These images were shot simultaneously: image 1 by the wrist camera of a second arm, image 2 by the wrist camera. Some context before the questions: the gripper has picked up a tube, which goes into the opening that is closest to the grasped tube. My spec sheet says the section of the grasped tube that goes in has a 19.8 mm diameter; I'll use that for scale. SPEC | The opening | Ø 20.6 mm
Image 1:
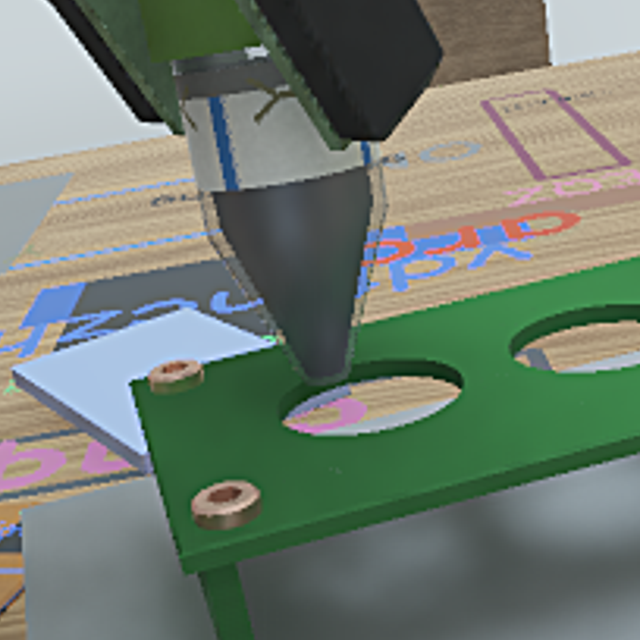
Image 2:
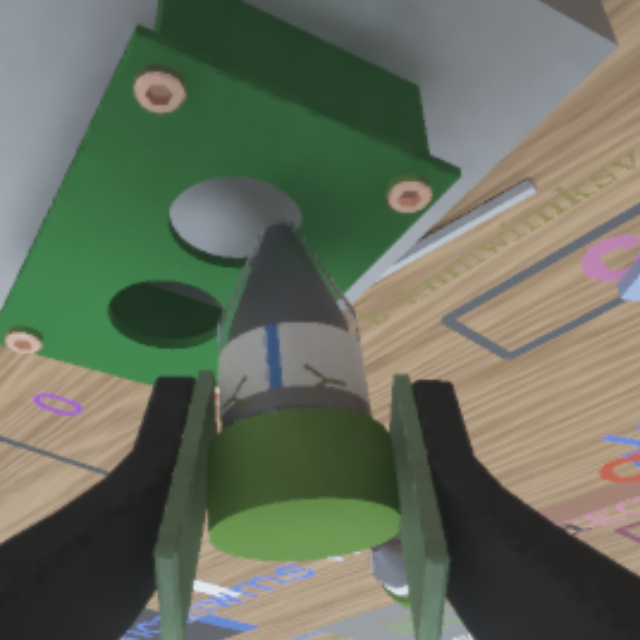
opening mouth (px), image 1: (369, 394)
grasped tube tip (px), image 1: (326, 379)
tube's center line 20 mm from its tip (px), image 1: (293, 200)
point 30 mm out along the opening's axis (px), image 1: (319, 116)
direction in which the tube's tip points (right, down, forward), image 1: [0.16, 0.92, 0.35]
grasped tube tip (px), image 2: (278, 227)
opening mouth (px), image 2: (235, 225)
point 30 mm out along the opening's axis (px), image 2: (228, 394)
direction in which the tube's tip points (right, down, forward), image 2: [-0.07, -0.84, 0.54]
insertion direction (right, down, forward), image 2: [0.00, -0.80, 0.60]
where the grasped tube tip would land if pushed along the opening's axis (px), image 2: (278, 223)
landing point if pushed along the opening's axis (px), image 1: (327, 385)

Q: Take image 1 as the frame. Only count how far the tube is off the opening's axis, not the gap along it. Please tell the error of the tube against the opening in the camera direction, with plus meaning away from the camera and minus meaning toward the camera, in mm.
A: +5.0 mm

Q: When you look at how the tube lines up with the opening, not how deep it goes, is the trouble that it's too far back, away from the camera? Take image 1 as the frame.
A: Yes

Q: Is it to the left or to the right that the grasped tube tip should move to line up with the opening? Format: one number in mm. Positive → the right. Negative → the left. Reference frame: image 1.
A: 4.4

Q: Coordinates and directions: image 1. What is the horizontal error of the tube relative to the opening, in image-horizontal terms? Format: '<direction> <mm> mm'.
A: left 4.4 mm

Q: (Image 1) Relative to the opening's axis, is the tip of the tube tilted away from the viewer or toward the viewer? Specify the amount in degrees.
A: 5° toward

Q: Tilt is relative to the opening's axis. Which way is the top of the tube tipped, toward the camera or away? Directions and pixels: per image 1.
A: away

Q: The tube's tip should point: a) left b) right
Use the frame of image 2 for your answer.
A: b

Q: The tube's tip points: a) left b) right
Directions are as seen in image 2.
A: a
